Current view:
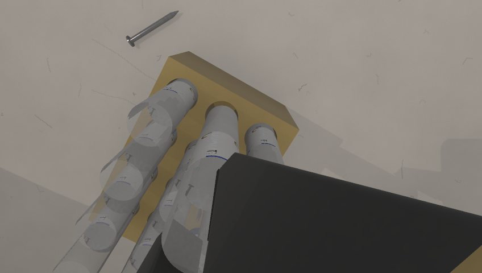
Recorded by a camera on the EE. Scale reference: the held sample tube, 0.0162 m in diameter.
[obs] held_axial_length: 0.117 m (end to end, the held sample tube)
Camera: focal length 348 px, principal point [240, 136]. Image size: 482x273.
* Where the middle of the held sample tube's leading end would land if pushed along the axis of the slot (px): [222, 117]
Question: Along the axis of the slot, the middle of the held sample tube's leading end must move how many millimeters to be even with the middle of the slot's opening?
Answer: Can't tell exactly from nearly end-on: roughly 0 to 20 mm. A look from the side would settle it.
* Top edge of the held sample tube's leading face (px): [221, 106]
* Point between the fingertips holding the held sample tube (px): [209, 206]
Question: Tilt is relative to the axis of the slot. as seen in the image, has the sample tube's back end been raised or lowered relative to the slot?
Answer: it's been raised.
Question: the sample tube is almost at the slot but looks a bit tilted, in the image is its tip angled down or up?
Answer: its tip is angled down.
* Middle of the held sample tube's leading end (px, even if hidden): [222, 120]
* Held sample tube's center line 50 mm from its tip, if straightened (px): [214, 150]
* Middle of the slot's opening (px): [221, 117]
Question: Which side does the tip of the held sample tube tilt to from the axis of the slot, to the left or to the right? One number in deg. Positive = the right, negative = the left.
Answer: -2
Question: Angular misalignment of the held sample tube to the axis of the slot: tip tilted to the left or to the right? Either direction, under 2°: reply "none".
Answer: none
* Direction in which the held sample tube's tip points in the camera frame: [-0.02, -0.25, 0.97]
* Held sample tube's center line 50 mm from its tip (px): [217, 146]
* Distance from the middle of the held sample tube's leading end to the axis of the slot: 0.7 mm
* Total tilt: 2°
